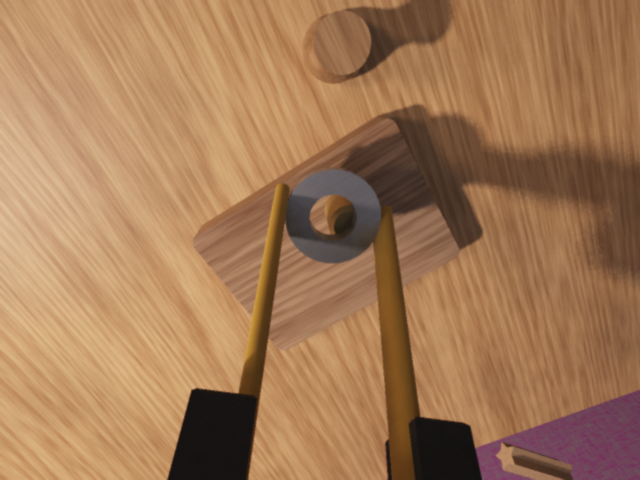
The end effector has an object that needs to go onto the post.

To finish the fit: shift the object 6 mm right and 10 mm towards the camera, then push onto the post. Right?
No. That move goes the wrong way. Swing the object's rear end 6° away from the camera, pivoting on its leading end. Shift the object 6 mm right and 10 mm away from the camera. Then slide it straight on.
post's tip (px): (350, 226)
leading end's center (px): (331, 212)
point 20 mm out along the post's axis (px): (357, 244)
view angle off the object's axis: 13°
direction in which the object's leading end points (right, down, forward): [-0.05, -0.28, 0.96]
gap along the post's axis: 2 mm
